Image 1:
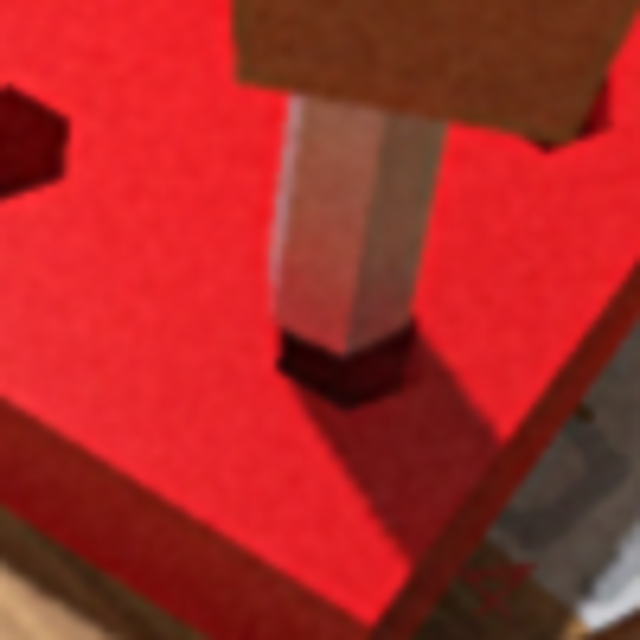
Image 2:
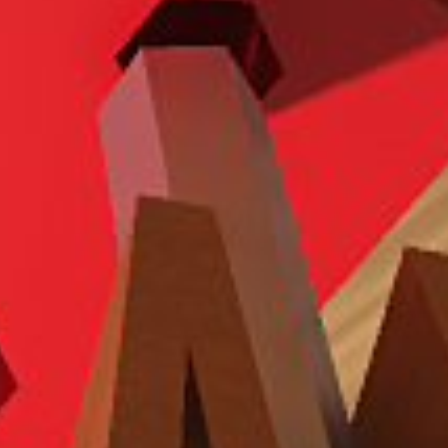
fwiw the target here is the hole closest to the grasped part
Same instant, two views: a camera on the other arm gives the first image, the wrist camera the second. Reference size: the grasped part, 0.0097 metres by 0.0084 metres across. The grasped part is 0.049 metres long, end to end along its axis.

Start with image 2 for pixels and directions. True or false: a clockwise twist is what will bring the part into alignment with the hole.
True
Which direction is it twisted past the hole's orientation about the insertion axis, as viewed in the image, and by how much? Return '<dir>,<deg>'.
counterclockwise,5
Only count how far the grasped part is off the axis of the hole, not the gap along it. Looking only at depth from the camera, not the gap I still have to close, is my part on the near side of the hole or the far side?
It's on the far side.
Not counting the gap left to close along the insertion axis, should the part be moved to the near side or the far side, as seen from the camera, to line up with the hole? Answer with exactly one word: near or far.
near
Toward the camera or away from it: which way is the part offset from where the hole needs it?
Away
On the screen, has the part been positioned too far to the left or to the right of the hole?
It has been positioned too far to the left.
